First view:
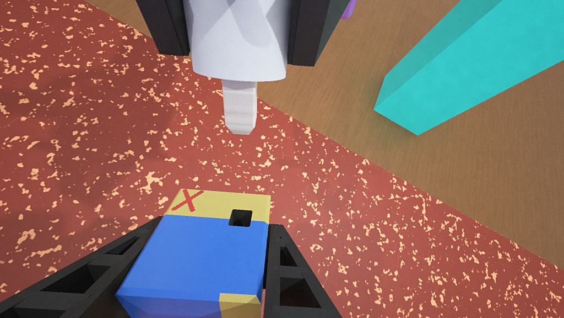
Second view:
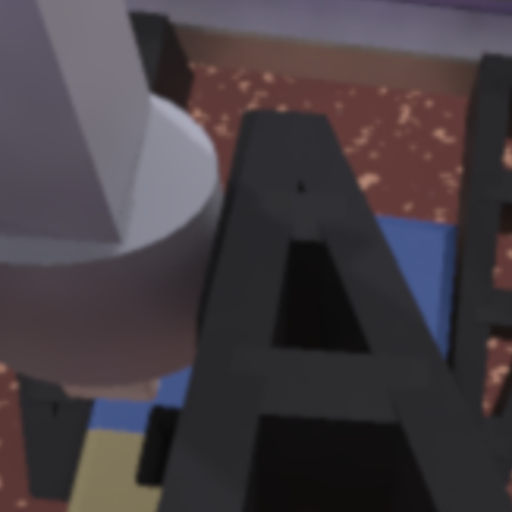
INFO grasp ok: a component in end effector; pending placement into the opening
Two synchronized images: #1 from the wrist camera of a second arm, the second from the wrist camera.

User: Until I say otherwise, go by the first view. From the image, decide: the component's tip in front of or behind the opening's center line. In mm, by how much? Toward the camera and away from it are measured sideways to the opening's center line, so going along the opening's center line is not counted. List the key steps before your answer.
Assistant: Tip at (242,130), opening at (240,217)
Gap along the axis ≈ 28.6 mm
Pushed straight in, it lands at (244,218)
Its miss has a component of 1.3 px toward the viewer
Scale that way ≈ 2.67 px/mm
Offset = 1.3 / 2.67 = 0.5 mm
Answer: In front, 0.5 mm

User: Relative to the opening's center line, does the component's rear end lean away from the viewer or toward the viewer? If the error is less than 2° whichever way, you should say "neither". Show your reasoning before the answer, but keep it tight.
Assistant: If it were straight, the component would be seen about 64° from end-on
It's seen about 61° from end-on
Its rear end leans 64 - 61 = 3° toward the viewer, so its tip points away from the viewer
Answer: Toward
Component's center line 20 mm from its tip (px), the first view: (239,22)
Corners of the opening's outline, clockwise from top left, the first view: (232,209), (252,210), (249,227), (227,225)
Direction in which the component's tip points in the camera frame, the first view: [-0.08, 0.80, 0.59]
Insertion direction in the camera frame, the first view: [-0.08, 0.83, 0.55]
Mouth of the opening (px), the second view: (177,448)
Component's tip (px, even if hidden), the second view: (124,360)
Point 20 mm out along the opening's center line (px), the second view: (151,395)
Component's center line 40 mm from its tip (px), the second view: (14,90)
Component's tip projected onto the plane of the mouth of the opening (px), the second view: (166,443)
